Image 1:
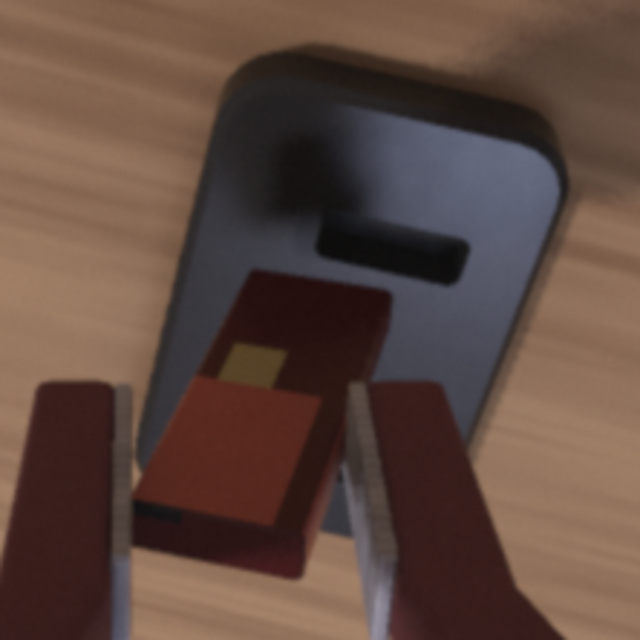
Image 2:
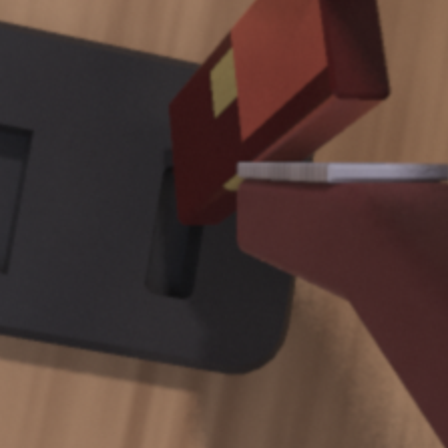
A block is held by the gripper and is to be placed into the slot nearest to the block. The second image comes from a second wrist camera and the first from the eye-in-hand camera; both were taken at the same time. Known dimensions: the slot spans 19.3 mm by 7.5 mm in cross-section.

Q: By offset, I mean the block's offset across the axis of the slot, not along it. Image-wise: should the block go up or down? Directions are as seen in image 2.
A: Down
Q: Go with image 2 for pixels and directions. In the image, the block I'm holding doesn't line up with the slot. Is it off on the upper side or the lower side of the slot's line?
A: upper
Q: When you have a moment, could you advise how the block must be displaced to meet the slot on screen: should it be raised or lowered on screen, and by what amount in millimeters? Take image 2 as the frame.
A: Lowered, 9 mm
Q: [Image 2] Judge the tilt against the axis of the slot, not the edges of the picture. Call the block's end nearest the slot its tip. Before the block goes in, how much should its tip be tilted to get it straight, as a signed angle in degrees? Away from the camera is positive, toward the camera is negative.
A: +5°
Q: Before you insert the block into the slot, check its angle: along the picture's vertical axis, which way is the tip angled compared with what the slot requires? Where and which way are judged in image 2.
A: Down
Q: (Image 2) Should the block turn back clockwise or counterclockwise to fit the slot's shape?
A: clockwise
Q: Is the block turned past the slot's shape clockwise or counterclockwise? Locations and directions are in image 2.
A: counterclockwise
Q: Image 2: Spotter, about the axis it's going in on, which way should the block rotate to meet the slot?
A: Clockwise
